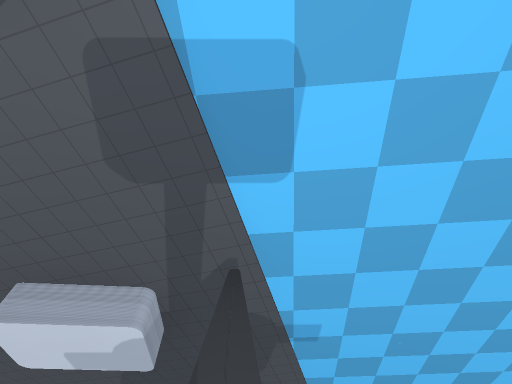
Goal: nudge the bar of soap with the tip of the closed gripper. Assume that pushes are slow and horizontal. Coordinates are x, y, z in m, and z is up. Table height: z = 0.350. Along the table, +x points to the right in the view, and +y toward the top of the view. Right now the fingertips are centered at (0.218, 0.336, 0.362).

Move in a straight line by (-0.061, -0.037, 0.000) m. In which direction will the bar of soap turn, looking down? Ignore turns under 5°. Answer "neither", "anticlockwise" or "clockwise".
neither

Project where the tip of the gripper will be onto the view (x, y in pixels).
(129, 314)

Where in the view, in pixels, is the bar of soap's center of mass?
(86, 328)

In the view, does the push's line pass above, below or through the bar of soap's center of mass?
Through it
